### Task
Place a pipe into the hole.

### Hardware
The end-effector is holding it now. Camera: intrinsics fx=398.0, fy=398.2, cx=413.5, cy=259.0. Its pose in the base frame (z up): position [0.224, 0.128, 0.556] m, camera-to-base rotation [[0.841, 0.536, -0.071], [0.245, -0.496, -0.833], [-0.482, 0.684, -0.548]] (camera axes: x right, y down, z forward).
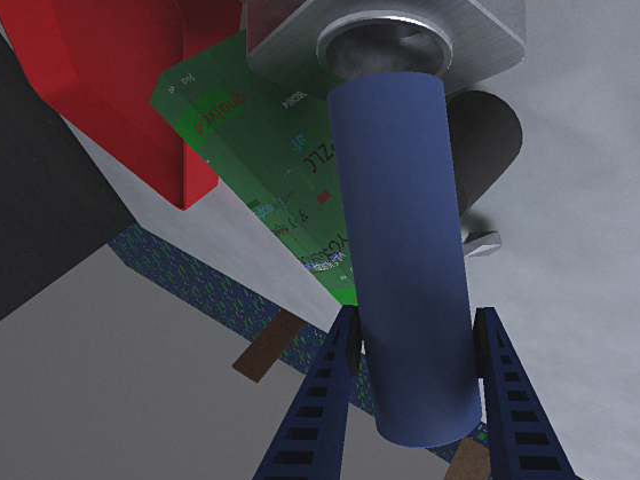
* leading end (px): (385, 93)
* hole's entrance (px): (385, 61)
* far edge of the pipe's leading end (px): (384, 109)
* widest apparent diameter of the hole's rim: 118 px
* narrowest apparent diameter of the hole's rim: 65 px
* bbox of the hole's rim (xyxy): [325, 24, 444, 88]
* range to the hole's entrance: 14.0 cm
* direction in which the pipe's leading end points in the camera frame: [-0.13, -0.98, -0.11]
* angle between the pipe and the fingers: 51°
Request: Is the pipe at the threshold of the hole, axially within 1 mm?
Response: no
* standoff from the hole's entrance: 10.5 mm
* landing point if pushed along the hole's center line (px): (384, 61)
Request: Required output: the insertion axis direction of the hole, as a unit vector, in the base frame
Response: [-0.55, 0.45, -0.70]
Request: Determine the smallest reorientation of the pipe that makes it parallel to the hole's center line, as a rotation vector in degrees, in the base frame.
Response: [-8, -8, 1]
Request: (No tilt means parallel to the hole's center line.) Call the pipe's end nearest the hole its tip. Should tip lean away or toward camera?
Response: away
